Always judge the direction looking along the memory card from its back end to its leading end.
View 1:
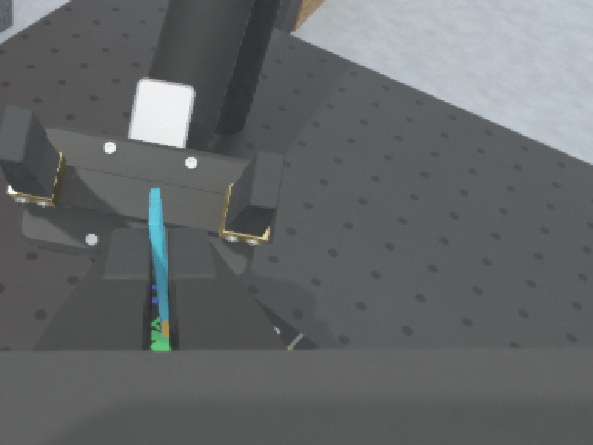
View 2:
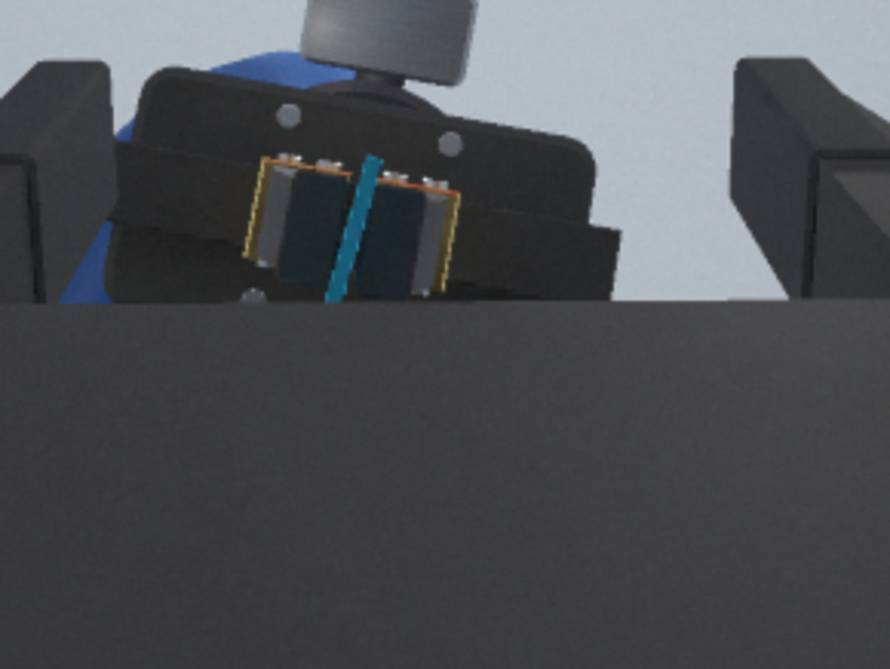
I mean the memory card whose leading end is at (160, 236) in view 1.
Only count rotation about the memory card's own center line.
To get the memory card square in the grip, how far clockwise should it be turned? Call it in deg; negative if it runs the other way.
+6
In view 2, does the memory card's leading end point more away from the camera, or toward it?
Toward
